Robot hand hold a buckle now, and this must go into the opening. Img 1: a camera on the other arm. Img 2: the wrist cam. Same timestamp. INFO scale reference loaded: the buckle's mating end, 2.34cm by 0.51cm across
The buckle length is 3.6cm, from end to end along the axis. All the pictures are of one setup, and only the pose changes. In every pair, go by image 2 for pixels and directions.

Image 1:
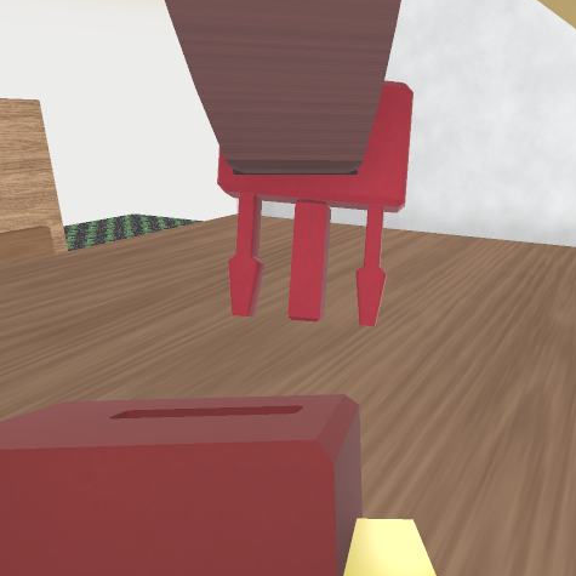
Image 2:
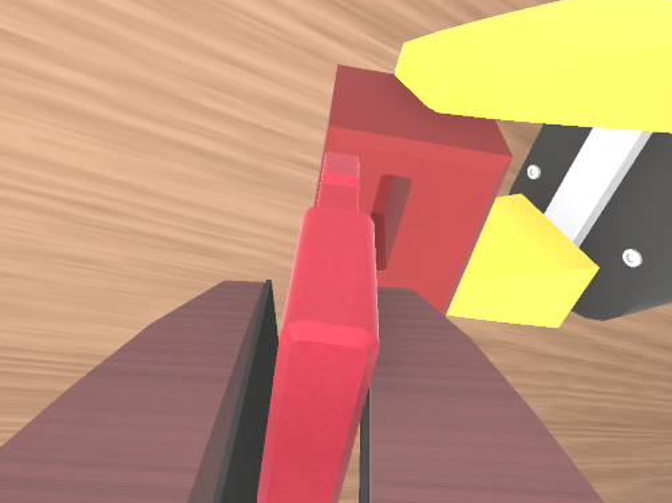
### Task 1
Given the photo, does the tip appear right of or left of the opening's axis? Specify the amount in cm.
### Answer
left, 0.9 cm

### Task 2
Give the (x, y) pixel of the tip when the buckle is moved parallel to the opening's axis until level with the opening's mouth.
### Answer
[336, 169]

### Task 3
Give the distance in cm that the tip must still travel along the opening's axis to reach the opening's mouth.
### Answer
1.2 cm

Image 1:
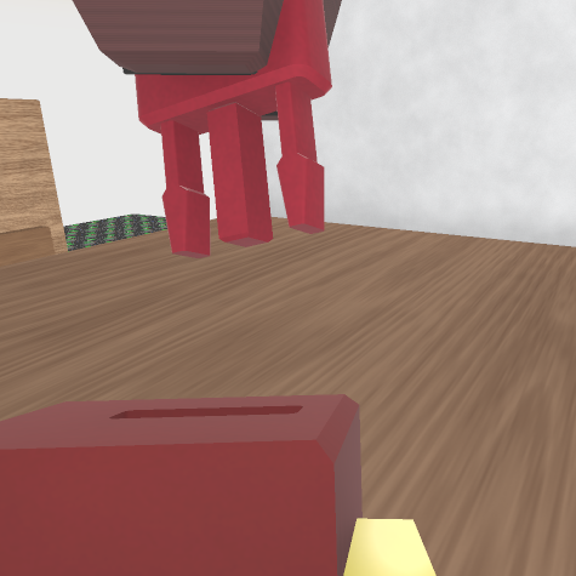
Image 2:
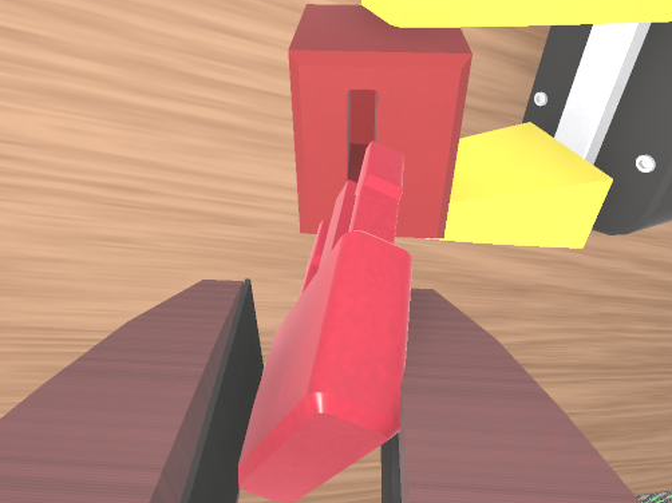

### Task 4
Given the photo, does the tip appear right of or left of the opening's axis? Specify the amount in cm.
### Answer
0.0 cm

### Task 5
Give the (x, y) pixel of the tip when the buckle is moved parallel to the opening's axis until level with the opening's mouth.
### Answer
[361, 118]

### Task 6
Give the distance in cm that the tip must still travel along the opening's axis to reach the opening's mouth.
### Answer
2.2 cm

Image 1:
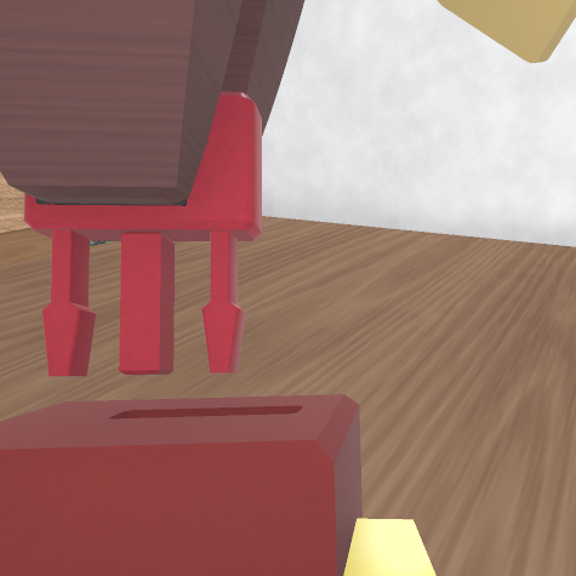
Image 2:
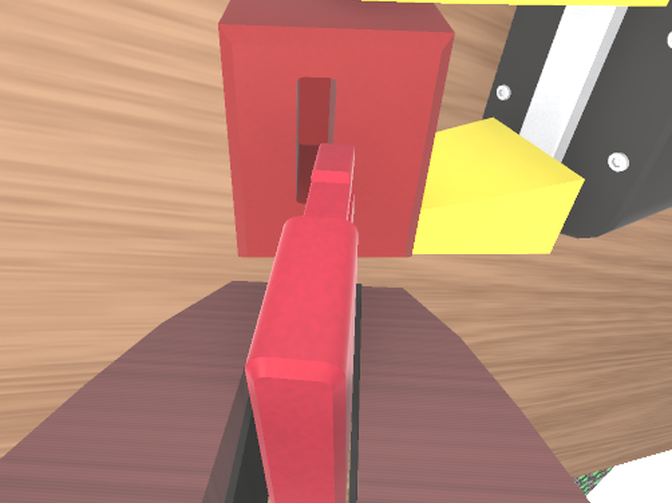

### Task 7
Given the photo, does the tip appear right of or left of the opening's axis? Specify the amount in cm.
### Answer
right, 0.3 cm

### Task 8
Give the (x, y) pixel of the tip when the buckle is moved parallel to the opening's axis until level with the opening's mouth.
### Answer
[336, 177]

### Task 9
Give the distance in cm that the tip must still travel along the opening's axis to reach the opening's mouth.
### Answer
0.6 cm

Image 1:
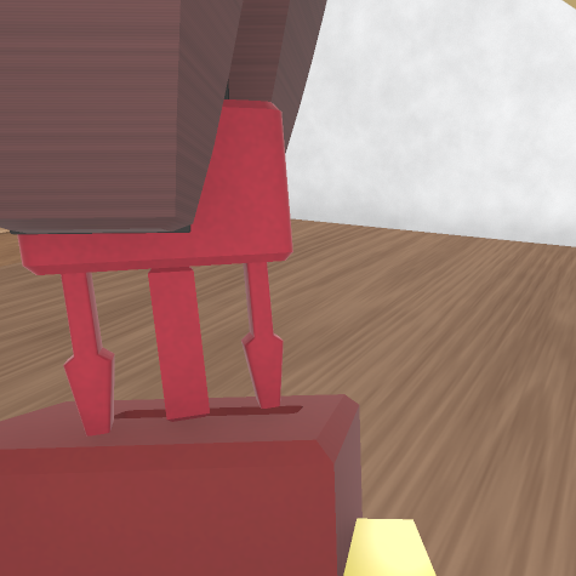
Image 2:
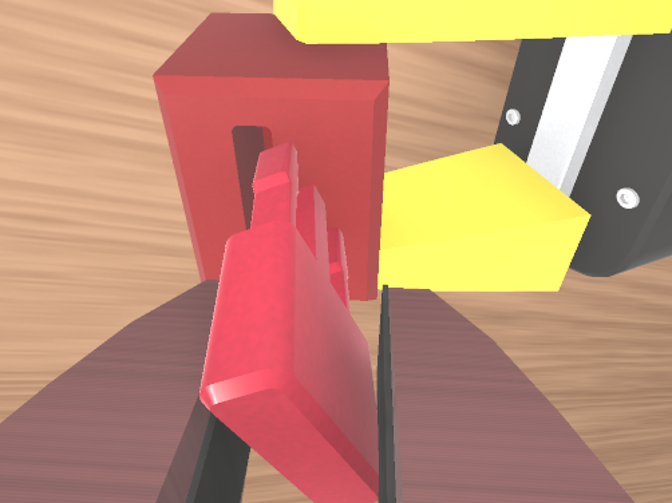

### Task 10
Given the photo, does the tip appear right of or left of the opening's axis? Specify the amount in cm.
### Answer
right, 0.7 cm

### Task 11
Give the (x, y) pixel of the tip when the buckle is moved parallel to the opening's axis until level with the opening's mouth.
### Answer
[305, 192]

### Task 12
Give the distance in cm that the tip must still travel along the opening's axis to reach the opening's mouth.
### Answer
0.1 cm
